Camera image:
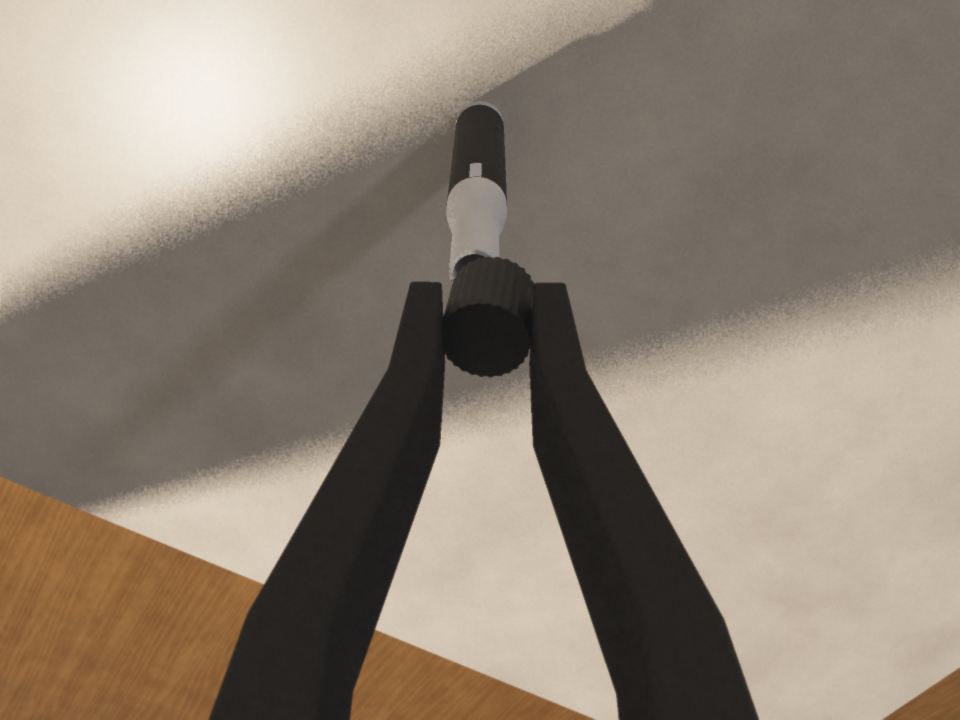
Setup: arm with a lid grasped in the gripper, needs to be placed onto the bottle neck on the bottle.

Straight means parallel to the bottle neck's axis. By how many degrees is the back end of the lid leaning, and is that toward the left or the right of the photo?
6°, toward the left.

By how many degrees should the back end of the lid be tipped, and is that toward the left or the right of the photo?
6°, toward the right.

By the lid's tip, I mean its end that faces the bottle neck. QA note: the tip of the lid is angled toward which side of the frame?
Right

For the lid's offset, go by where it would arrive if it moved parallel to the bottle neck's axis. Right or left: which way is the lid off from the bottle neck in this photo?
It's off to the right.

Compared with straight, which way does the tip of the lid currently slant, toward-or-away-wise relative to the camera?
Toward the camera

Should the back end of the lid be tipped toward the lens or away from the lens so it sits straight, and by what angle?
Toward the lens, 5°

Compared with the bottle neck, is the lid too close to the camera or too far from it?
Too close

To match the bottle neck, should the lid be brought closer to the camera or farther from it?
Farther
